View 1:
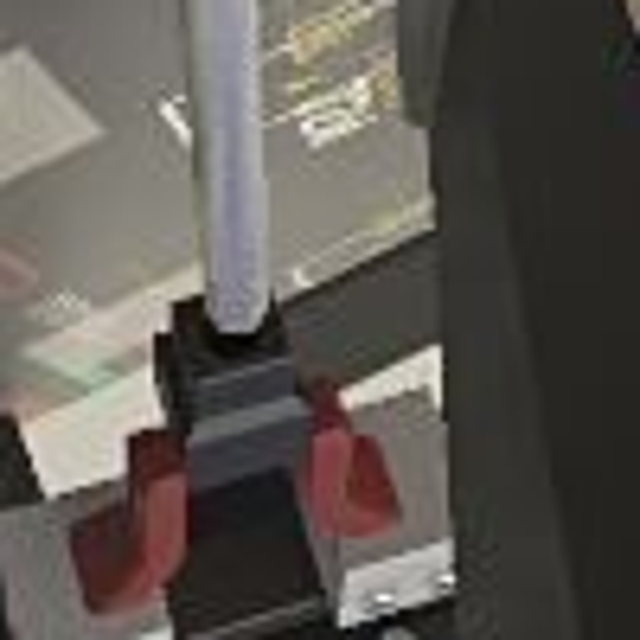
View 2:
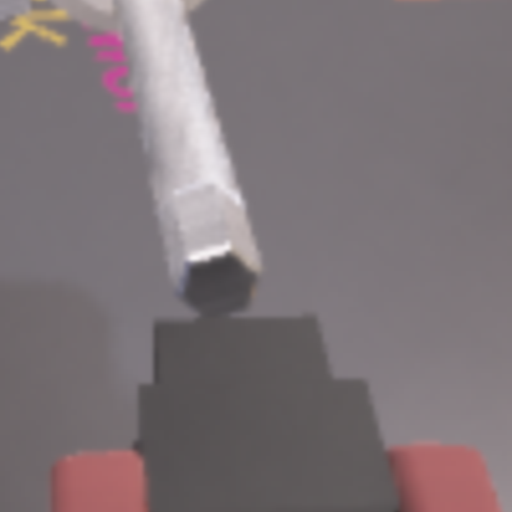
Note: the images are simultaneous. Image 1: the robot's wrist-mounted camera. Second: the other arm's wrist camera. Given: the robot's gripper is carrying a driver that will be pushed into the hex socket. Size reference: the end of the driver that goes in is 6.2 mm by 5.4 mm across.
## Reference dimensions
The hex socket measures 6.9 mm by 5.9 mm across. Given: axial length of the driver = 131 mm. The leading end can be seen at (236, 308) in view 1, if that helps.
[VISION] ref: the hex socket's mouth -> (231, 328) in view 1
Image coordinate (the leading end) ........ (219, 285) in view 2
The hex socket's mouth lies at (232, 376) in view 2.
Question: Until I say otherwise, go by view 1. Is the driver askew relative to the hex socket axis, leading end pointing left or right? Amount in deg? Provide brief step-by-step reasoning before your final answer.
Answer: Leading end at (236, 308)
30 mm back along its center line: (226, 141)
If it were straight, that would be at (241, 149)
The difference has a component of 15.8 px left
At about 11.74 px/mm, that's 15.8 / 11.74 = 1.3 mm
Its tail end leans asin(1.3 / 30) = 2° that way, so its leading end points right
Answer: Right, 2°
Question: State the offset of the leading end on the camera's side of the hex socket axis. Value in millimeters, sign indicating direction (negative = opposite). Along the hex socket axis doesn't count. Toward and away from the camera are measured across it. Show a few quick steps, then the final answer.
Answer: View 1: leading end at (236, 308), hex socket at (231, 328)
View 2: leading end at (219, 285), hex socket at (232, 376)
Let g be the gap along the axis, d the offset away from view 1's camera, and s the offset to the right in view 1
s ≈ 0.4 mm
In view 1 it looks 1.9 mm out along the axis: 0.42 g + 0.91 d = 1.9
In view 2 it looks 6.2 mm out along the axis: 0.55 g - 0.83 d + 0.13 s = 6.2
Solving: g = 8.4 mm, d = -1.8 mm
Answer: 1.8
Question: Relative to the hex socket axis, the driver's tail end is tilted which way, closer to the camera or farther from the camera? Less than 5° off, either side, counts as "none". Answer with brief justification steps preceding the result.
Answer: If it were straight, the driver would be seen about 25° from end-on
It's seen about 27° from end-on
Its tail end leans 27 - 25 = 2° farther from the camera, so its leading end points closer to the camera
Answer: none
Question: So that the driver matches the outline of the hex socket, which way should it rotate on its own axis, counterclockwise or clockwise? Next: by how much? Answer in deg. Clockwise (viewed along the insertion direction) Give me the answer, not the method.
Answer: Counterclockwise, 16°
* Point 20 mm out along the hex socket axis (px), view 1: (234, 232)
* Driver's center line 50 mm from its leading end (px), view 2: (153, 29)
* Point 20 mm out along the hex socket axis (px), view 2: (208, 229)
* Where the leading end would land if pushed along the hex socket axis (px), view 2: (230, 351)
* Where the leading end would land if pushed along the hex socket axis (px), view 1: (235, 346)
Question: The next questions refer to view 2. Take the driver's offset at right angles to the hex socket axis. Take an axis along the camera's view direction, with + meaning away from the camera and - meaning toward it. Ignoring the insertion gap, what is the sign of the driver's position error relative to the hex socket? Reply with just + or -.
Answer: -
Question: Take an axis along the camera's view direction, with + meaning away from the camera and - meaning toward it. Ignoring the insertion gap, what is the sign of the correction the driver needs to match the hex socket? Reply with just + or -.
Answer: +
